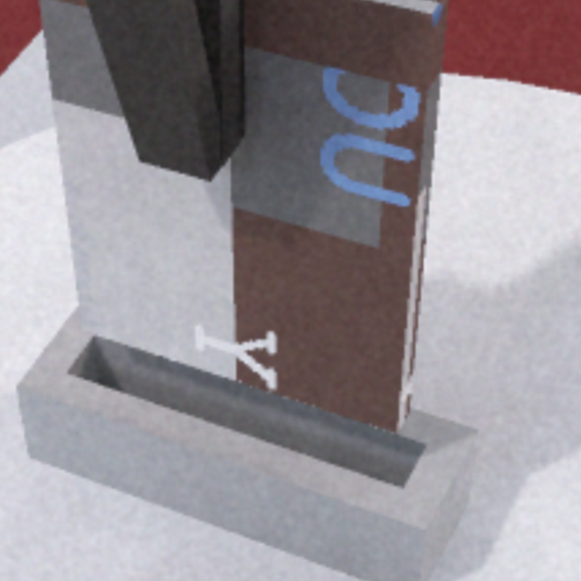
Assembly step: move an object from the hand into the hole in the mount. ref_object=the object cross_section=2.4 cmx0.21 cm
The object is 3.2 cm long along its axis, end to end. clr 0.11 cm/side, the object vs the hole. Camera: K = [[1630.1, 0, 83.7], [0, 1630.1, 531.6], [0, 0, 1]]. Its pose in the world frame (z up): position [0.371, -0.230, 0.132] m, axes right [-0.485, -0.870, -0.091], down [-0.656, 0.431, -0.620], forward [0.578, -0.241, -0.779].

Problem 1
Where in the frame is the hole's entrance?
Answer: [240, 407]

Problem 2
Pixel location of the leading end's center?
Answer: [240, 371]

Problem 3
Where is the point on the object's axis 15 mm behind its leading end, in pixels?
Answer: [236, 203]

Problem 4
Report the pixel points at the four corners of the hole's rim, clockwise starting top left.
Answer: [94, 334], [427, 444], [403, 488], [65, 373]

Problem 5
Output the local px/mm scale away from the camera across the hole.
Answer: 10.4

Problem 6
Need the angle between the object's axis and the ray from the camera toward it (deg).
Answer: 44 degrees

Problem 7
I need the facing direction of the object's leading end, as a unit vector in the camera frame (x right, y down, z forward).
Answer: [0.09, 0.62, 0.78]

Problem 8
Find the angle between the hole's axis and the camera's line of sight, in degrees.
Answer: 43 degrees

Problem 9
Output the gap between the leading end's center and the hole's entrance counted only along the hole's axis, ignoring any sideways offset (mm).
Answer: 4 mm

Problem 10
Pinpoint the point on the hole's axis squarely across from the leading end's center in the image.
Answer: [240, 371]

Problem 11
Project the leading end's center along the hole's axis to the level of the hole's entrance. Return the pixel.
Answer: [240, 407]

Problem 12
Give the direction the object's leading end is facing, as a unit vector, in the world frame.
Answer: [0.00, 0.00, -1.00]

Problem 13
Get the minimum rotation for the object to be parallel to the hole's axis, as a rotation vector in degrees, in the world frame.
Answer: [0, 0, 0]

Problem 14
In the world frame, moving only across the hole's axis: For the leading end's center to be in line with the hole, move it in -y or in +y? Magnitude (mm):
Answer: 0 mm

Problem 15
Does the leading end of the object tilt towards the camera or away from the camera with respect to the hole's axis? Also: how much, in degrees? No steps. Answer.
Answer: 0 degrees
